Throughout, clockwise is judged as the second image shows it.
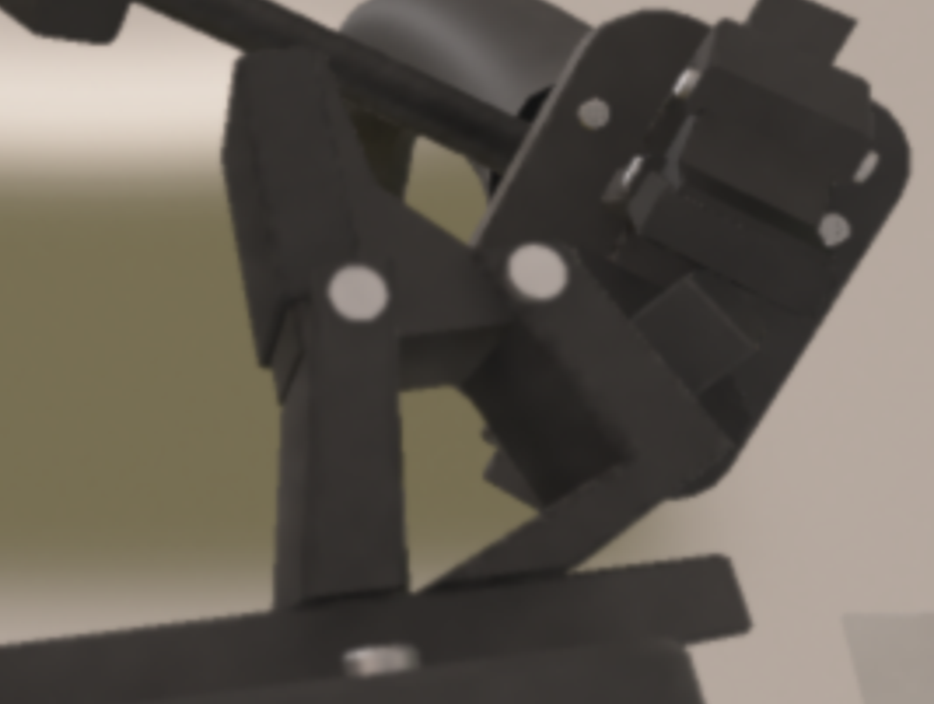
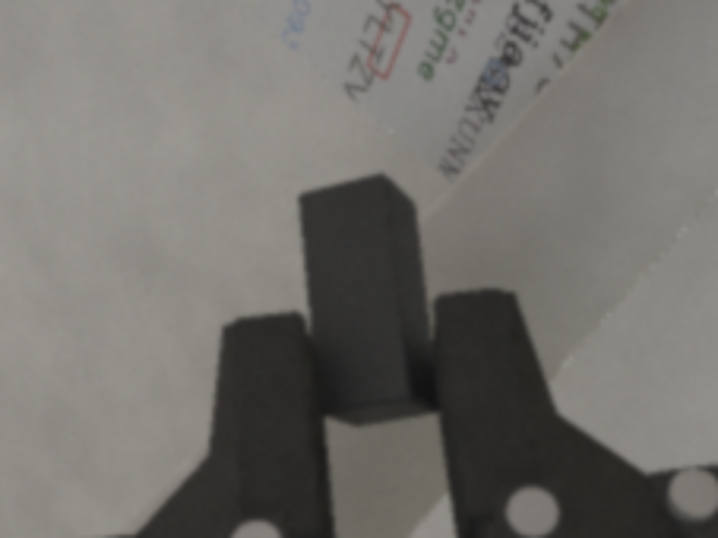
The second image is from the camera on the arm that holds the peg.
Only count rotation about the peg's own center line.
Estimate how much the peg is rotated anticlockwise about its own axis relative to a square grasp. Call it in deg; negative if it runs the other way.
20
